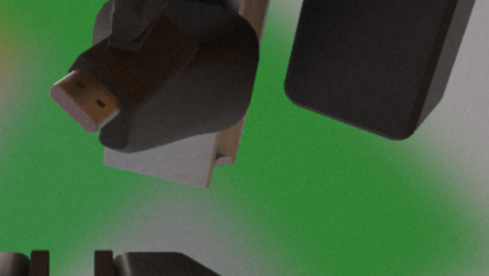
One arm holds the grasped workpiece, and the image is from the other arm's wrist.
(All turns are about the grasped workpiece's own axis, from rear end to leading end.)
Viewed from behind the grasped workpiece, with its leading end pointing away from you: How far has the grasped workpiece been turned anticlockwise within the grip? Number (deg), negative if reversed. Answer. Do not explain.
28

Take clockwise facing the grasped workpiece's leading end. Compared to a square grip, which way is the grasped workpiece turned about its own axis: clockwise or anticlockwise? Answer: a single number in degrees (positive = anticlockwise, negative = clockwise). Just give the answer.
-28

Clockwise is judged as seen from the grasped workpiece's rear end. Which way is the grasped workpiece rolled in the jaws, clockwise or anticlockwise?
anticlockwise

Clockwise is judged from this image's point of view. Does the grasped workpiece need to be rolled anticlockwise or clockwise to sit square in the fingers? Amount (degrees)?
28° anticlockwise
